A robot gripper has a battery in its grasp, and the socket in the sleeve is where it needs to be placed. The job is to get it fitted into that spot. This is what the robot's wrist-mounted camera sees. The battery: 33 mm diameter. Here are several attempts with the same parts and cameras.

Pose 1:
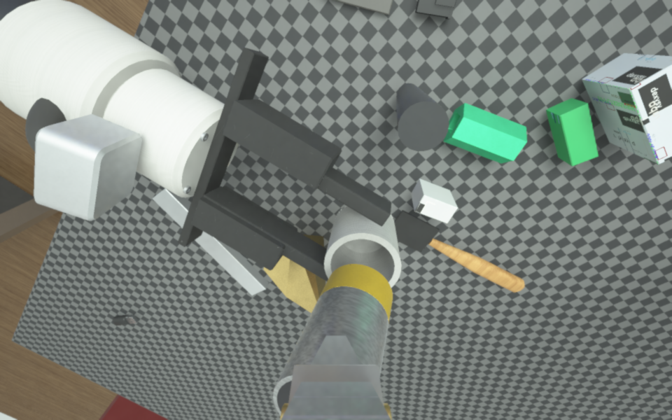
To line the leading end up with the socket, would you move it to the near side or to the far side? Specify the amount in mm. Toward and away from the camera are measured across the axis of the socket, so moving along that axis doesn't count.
Near side, 4.8 mm

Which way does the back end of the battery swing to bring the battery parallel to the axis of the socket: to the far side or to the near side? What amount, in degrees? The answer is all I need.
0°
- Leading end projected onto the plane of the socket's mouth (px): (360, 274)
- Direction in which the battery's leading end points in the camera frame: [0.27, -0.39, 0.88]

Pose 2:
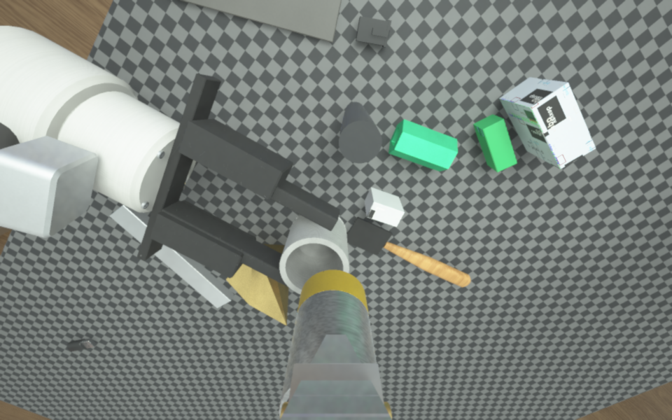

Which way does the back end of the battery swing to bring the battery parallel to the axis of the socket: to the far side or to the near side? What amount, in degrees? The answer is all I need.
Far side, 3°
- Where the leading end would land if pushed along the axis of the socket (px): (333, 269)
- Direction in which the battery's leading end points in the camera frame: [0.00, -0.32, 0.95]

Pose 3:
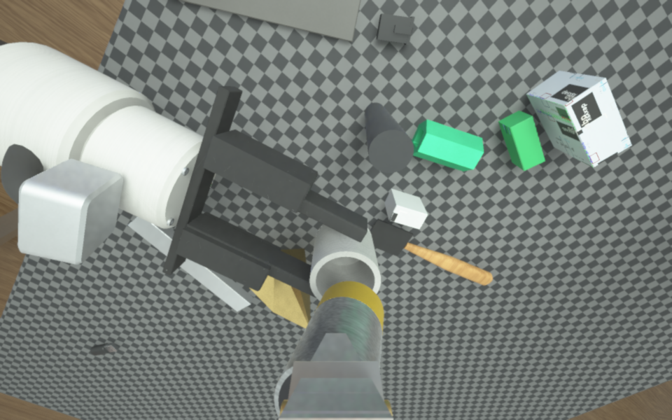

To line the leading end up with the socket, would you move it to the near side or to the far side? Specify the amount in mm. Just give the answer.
Near side, 1.8 mm

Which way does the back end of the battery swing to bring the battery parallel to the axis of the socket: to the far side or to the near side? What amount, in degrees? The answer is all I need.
Far side, 14°
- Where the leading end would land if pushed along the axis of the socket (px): (349, 284)
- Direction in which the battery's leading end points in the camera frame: [0.20, -0.17, 0.97]

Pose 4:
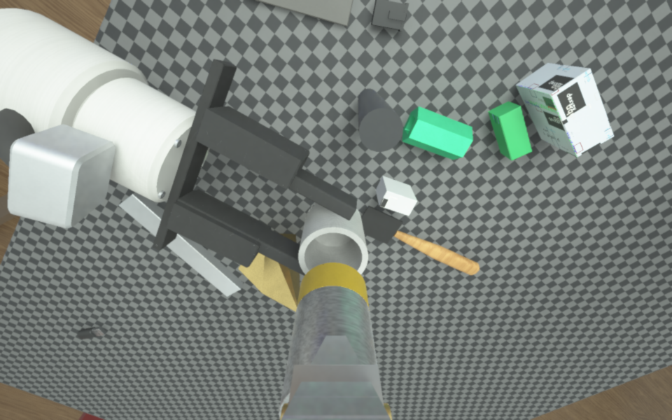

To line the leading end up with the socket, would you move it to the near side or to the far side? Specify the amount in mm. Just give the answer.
0.0 mm

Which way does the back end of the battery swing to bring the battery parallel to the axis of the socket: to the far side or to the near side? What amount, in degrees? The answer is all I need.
0°
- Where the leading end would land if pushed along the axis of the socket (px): (333, 258)
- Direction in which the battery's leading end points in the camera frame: [0.00, -0.41, 0.91]

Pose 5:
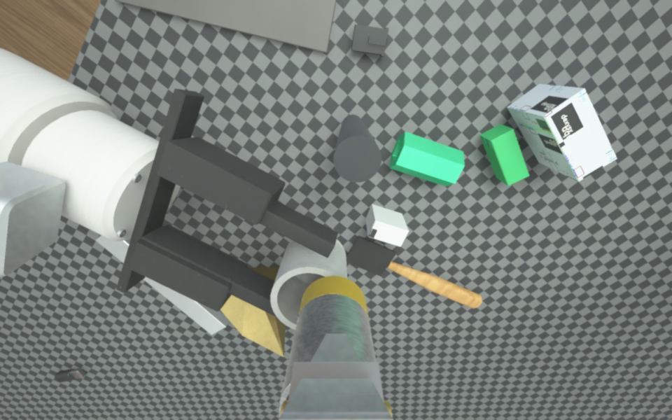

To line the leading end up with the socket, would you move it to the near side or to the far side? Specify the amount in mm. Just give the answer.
Far side, 1.5 mm

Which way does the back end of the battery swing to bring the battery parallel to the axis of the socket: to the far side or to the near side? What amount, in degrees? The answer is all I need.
Far side, 6°
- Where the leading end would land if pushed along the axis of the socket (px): (333, 300)
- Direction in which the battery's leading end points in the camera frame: [0.00, -0.24, 0.97]

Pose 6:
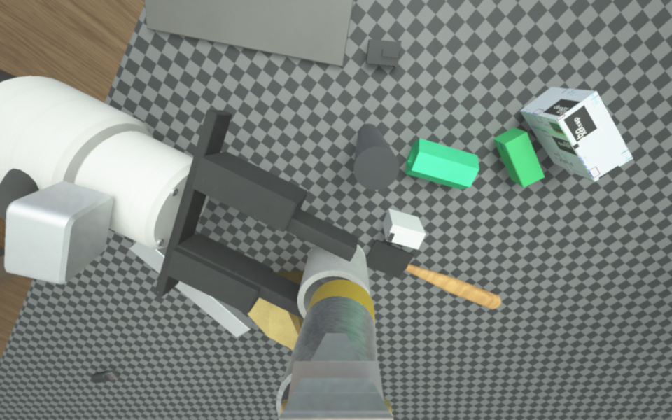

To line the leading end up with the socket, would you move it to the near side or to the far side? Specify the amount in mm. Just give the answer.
Far side, 5.0 mm

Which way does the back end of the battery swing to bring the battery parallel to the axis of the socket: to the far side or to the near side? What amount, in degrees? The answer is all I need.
Far side, 8°
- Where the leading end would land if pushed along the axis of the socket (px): (342, 295)
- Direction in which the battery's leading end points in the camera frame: [0.09, -0.19, 0.98]

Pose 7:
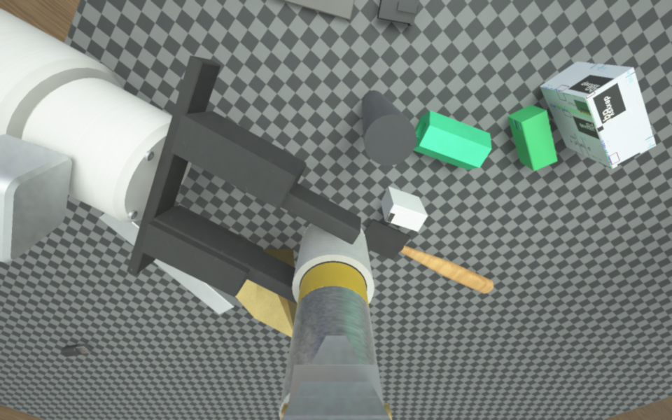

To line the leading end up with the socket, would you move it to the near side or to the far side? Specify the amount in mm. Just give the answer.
0.0 mm

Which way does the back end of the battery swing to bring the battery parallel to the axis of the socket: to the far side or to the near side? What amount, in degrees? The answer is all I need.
0°
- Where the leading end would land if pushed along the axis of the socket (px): (333, 289)
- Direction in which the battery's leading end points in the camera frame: [0.00, -0.41, 0.91]

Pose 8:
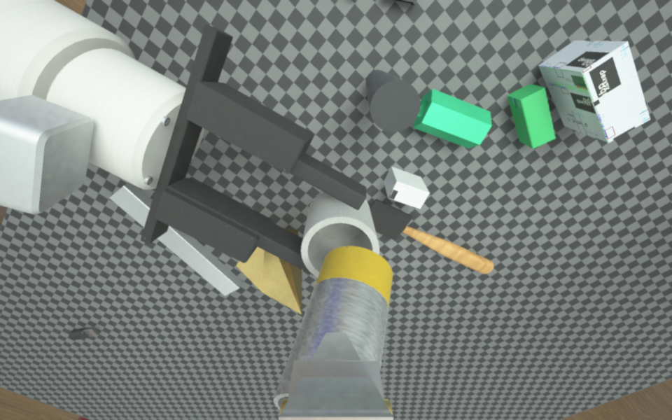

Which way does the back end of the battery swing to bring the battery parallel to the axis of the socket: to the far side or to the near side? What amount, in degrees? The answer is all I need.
Near side, 15°
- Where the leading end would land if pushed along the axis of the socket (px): (355, 251)
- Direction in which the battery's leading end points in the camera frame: [0.24, -0.63, 0.74]
